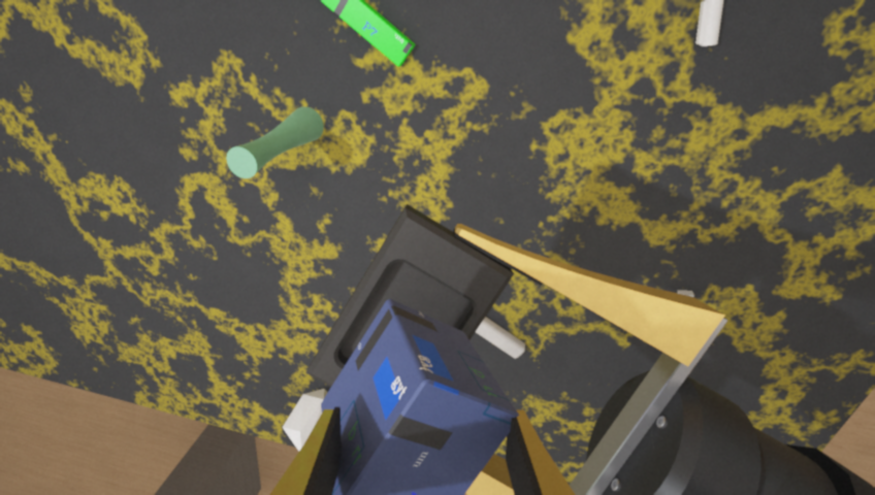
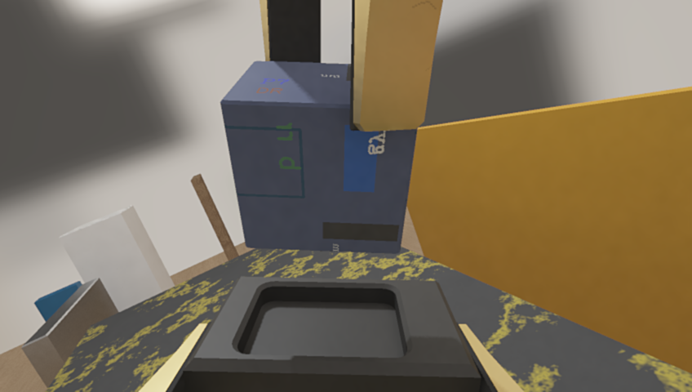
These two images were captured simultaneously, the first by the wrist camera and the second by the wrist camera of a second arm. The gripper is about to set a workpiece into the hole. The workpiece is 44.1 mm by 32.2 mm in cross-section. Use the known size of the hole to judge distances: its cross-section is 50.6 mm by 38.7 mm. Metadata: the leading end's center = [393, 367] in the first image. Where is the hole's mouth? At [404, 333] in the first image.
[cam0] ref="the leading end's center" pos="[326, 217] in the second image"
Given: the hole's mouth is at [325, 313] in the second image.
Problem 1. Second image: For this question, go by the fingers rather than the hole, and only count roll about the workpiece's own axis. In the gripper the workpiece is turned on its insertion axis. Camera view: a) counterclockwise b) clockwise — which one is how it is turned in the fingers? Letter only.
b
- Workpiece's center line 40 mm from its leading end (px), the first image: [426, 455]
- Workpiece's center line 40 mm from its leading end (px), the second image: [325, 94]
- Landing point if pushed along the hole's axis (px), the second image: [326, 308]
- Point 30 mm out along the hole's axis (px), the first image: [400, 367]

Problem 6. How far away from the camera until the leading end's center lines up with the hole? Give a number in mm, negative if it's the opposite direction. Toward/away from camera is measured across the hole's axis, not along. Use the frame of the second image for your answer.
-3
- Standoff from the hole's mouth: 33 mm

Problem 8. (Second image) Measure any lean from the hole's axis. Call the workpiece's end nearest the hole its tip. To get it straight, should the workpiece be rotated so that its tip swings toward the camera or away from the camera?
Toward the camera

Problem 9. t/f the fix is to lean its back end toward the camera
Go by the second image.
false

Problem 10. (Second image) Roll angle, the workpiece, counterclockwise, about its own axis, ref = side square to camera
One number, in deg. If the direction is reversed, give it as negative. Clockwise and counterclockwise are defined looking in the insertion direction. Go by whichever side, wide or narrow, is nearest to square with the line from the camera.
-5
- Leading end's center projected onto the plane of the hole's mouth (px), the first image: [399, 330]
